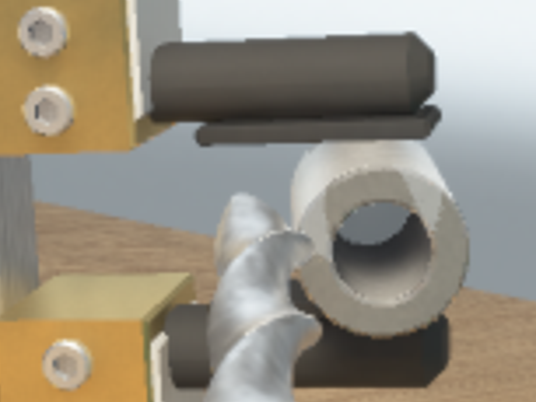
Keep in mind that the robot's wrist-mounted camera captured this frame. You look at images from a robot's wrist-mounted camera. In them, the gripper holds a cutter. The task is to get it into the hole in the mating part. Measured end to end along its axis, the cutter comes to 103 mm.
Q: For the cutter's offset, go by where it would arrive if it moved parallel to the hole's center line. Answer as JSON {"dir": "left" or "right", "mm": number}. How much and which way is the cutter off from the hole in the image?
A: {"dir": "left", "mm": 11.0}
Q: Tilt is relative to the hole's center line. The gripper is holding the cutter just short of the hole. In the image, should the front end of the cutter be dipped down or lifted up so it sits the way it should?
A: down
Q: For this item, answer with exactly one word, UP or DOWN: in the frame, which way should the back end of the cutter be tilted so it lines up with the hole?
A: UP
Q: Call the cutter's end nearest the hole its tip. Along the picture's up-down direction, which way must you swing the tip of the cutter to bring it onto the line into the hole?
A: Downward
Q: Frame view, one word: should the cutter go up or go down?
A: down
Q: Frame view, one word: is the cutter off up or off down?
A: up
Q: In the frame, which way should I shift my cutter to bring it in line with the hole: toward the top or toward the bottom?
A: bottom
